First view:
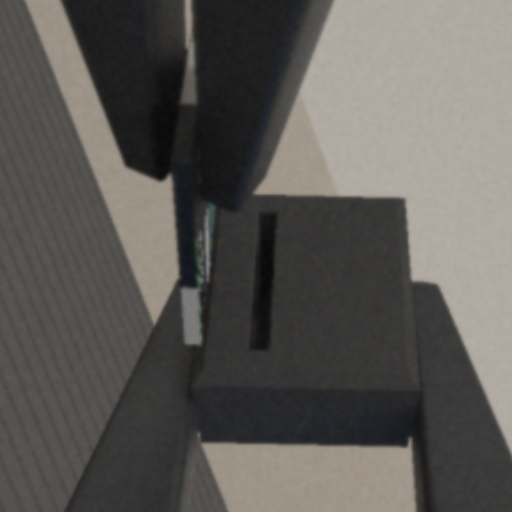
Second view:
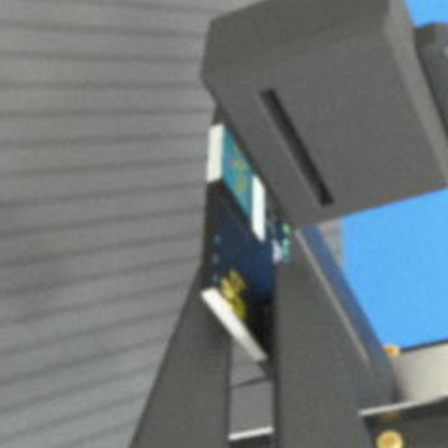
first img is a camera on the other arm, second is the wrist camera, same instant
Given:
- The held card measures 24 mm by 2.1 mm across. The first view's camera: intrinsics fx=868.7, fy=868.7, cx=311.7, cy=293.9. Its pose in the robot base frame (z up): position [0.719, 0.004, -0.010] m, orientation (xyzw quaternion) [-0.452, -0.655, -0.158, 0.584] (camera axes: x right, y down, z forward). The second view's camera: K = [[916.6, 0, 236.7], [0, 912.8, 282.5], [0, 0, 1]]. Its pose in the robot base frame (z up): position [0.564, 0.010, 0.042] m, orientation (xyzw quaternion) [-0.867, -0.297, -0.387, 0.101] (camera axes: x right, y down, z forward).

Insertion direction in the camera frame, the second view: [0.08, -0.75, 0.66]

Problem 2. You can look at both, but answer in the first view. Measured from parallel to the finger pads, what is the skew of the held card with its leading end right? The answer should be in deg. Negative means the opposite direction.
0
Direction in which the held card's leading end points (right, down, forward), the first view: [-0.08, 0.60, 0.79]
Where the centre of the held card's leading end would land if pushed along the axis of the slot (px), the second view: (251, 171)
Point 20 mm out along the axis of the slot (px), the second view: (291, 246)
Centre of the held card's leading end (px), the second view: (250, 180)
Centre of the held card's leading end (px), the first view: (200, 270)
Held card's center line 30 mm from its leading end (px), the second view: (248, 332)

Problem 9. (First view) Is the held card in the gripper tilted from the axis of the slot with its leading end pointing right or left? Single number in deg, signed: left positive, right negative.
3
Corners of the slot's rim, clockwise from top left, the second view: (256, 94), (272, 88), (334, 203), (319, 208)

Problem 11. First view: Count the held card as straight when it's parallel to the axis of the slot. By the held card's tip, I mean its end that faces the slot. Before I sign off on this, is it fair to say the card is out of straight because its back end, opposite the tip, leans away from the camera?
No

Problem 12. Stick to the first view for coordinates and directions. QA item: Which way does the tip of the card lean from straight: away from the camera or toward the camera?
The tip leans 2° away from the camera.

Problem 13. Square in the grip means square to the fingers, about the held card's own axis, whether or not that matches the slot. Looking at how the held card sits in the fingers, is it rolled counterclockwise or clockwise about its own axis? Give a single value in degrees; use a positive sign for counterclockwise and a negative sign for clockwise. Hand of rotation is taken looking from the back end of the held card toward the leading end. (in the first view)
26
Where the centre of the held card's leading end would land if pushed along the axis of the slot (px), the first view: (202, 280)
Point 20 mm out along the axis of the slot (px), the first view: (258, 167)
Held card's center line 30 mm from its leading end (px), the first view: (193, 94)

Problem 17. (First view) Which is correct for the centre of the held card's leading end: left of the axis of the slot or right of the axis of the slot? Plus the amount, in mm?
Left, 8.3 mm

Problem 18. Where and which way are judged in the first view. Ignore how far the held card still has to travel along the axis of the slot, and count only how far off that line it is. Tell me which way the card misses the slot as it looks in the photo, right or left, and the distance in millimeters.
Left, 8.3 millimeters
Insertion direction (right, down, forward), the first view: [-0.02, 0.63, 0.78]
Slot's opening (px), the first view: (263, 275)
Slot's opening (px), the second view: (297, 152)

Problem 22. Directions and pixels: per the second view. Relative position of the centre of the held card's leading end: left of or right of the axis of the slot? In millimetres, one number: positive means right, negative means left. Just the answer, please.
-6.8
